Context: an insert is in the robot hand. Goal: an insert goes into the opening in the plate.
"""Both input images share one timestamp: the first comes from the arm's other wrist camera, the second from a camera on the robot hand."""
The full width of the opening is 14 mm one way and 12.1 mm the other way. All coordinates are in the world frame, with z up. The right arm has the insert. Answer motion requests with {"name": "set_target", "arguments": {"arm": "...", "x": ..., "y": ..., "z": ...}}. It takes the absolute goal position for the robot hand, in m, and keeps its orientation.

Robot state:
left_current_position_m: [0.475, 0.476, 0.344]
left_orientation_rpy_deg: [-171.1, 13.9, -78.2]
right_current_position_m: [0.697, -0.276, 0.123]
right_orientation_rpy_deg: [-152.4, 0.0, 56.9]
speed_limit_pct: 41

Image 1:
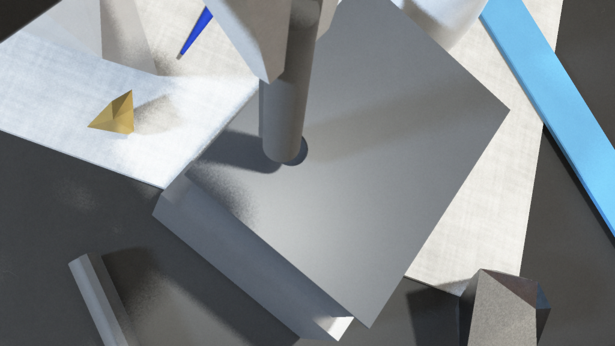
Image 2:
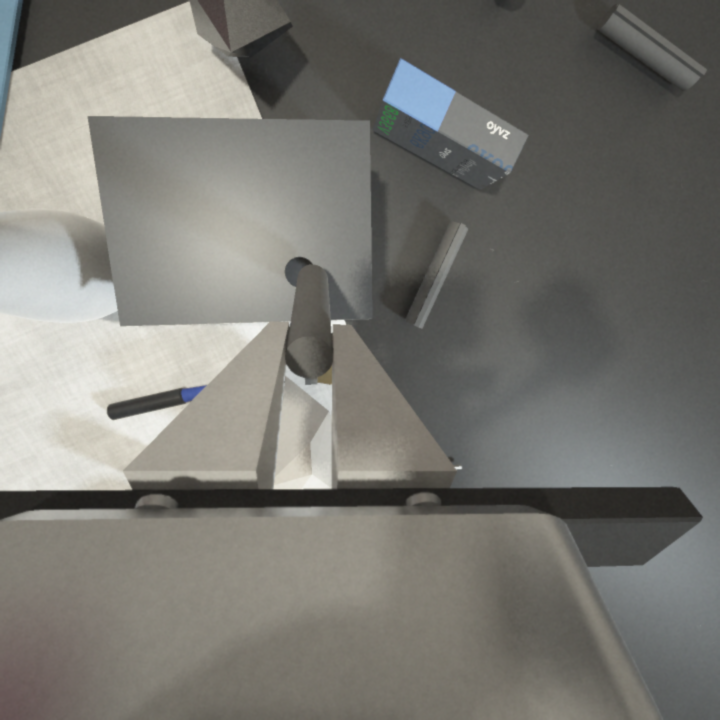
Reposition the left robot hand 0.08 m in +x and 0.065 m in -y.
{"name": "set_target", "arguments": {"arm": "left", "x": 0.555, "y": 0.411, "z": 0.344}}
